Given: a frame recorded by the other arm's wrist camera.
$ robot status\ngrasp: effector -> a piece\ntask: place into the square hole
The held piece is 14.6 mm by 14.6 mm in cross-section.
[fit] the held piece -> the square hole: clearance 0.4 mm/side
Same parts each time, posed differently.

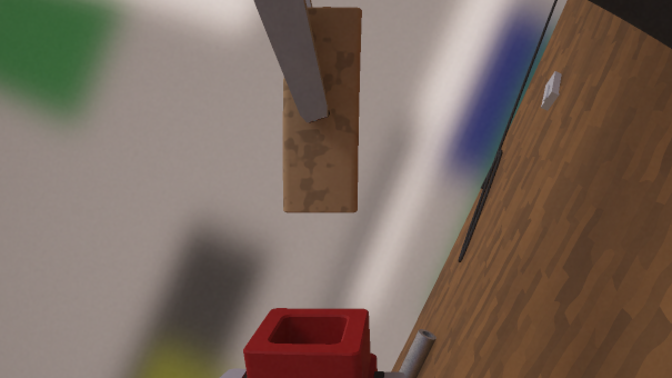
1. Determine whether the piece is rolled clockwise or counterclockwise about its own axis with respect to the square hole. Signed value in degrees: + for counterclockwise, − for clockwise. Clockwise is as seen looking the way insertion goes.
6

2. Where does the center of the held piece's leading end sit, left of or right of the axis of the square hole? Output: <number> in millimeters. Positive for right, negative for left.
4

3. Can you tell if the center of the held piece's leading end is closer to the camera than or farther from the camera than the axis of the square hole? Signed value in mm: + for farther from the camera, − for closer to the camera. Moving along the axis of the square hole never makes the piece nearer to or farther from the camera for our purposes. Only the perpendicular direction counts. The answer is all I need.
-1

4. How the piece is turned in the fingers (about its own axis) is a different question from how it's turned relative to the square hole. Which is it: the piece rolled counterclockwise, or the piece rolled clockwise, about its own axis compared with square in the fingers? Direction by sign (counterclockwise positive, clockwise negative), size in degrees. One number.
0

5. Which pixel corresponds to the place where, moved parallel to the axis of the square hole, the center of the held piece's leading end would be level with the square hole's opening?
(329, 328)

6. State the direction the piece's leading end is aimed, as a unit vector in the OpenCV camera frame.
[-0.03, 0.97, 0.24]

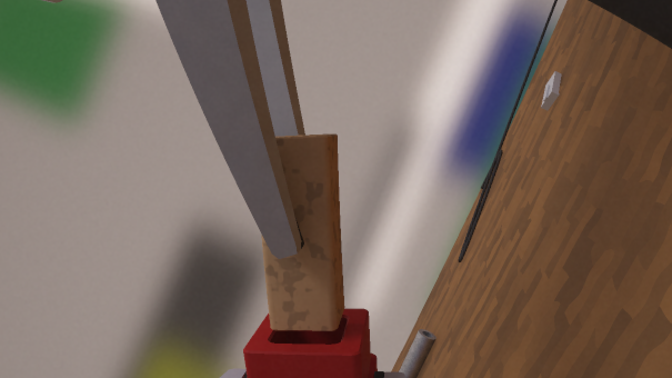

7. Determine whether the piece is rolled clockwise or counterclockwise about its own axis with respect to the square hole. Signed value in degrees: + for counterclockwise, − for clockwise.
0

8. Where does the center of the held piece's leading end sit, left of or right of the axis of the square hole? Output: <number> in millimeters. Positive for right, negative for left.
0

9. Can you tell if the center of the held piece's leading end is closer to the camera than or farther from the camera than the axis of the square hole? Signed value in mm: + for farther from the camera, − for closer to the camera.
0

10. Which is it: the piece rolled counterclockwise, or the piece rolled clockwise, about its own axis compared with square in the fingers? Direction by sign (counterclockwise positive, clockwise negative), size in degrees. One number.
0

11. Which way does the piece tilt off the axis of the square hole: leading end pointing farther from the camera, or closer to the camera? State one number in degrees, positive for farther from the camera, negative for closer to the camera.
0

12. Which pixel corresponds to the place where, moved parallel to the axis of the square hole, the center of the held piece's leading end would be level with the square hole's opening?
(310, 328)

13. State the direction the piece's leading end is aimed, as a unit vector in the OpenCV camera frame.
[0.01, 0.97, 0.24]

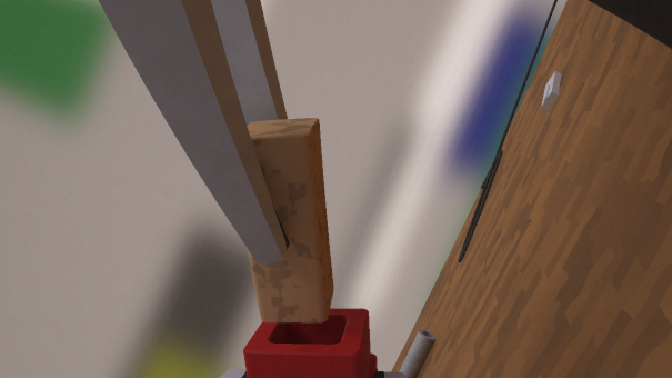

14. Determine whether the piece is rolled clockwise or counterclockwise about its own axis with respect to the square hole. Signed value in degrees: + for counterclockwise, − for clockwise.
1

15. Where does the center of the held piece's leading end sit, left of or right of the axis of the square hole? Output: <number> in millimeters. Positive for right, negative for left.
-2

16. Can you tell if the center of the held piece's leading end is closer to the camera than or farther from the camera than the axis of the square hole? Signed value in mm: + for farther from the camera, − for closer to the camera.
1

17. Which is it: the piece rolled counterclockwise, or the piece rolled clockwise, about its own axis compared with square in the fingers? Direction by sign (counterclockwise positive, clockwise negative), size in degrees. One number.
0

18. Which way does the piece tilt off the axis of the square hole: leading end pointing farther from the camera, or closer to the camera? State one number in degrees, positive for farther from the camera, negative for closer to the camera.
12

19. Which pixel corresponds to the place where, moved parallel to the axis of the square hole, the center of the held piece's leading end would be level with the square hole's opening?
(300, 326)

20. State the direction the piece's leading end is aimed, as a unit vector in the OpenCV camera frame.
[0.02, 0.89, 0.45]

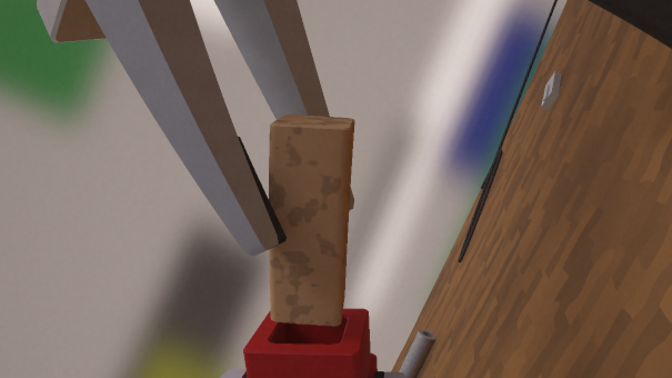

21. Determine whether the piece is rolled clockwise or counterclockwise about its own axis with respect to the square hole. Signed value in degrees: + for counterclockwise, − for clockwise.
3

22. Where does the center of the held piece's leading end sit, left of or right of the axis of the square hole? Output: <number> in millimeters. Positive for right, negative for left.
0

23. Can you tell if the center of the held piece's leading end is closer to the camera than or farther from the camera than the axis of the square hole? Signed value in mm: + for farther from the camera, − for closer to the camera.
-2

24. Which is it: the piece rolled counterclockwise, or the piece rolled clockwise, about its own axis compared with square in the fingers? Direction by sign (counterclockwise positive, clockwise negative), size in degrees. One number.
28

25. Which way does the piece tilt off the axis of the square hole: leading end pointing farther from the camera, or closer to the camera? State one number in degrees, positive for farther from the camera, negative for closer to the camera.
9

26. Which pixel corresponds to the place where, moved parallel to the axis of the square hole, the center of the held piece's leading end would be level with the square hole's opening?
(311, 332)

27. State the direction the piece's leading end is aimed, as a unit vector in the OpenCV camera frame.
[-0.09, 0.93, 0.36]

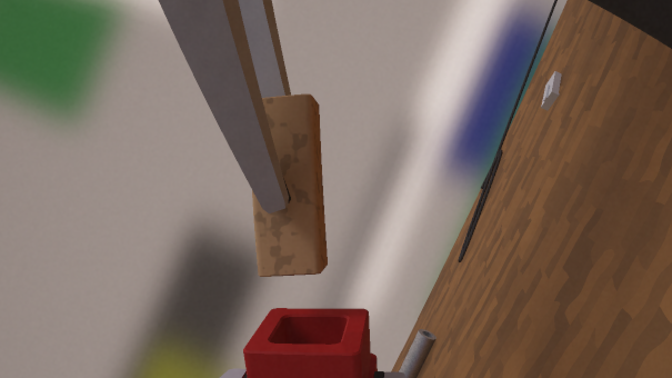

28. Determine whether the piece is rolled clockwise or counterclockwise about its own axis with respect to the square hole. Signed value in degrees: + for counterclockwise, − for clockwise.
3

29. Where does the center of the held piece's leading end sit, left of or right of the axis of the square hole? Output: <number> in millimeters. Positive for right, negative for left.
-2

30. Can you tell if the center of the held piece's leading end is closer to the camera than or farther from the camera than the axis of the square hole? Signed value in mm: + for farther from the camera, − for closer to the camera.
10

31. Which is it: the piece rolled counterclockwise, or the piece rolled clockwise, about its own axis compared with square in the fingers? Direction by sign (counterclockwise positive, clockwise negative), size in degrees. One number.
0

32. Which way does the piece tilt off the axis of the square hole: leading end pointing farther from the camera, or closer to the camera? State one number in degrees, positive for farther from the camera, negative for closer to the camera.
-8

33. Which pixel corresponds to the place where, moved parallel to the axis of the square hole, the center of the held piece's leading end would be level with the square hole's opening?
(298, 313)

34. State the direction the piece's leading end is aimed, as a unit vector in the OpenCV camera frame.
[0.05, 0.99, 0.10]

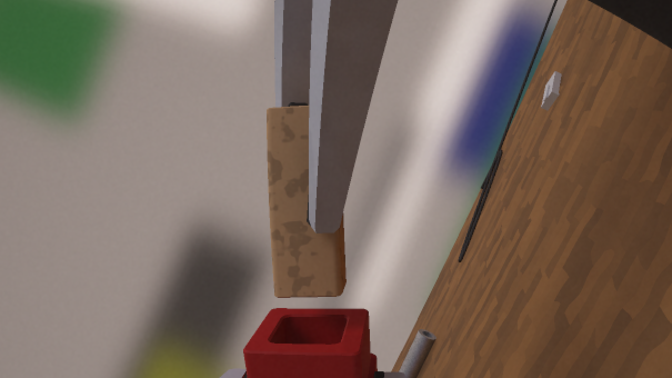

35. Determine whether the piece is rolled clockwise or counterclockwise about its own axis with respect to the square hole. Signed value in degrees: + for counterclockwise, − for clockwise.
3

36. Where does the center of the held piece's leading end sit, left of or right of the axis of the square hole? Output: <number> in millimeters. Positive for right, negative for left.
1

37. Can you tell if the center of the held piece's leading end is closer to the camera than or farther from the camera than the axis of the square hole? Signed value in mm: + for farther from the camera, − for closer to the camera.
3

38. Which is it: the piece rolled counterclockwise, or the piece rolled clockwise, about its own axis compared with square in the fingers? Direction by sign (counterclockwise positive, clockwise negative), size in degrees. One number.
-23

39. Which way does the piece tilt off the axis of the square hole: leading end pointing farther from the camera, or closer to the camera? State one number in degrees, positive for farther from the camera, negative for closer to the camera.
-7

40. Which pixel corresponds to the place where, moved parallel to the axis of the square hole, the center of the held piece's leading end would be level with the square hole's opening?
(314, 323)

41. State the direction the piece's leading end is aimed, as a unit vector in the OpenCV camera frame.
[0.03, 0.99, 0.13]

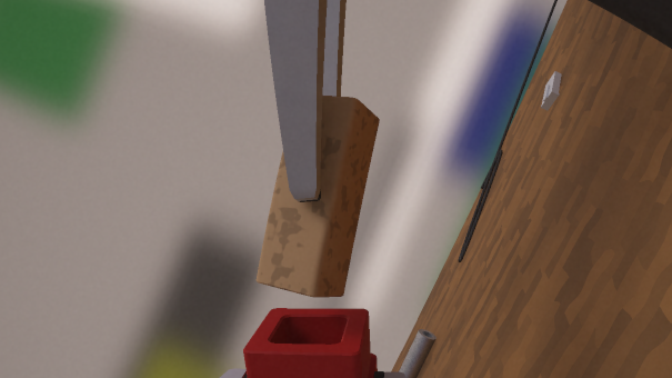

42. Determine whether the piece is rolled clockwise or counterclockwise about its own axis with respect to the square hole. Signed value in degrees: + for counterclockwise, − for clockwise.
-18

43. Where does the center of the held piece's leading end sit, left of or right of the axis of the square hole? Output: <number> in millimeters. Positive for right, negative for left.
-1

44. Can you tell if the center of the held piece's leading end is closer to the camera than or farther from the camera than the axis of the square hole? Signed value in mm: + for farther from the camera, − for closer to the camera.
-4

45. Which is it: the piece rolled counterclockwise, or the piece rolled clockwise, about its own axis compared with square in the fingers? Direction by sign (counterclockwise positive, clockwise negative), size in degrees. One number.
-18

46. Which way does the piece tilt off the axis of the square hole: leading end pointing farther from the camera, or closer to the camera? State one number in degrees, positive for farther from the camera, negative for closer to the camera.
-13

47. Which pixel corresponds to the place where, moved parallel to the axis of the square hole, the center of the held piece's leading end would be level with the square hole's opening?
(304, 335)

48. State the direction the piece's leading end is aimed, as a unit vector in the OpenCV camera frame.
[-0.20, 0.98, -0.03]

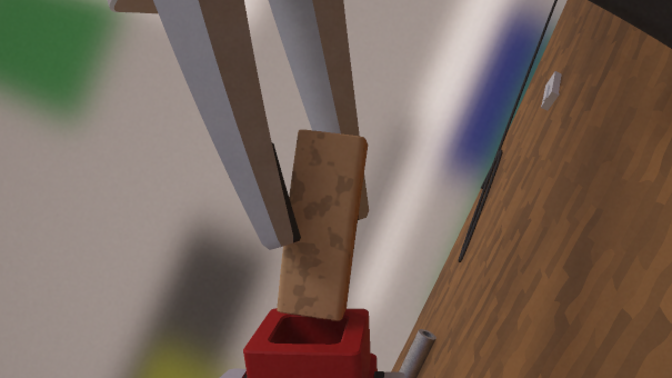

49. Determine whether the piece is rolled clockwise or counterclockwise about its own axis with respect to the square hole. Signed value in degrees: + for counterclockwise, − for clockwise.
1

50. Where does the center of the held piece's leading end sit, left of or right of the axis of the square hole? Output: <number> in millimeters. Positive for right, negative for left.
1

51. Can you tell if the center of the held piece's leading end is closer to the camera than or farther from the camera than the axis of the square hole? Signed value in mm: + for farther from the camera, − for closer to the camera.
5

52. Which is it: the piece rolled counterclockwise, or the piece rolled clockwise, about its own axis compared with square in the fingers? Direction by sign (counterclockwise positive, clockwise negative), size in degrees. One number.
30

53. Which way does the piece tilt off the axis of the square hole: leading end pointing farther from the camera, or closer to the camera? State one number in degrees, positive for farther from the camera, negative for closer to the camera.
-7

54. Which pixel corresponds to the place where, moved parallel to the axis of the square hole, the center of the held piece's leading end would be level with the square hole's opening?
(314, 320)

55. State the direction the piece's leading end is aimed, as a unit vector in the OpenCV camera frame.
[-0.14, 0.99, 0.09]
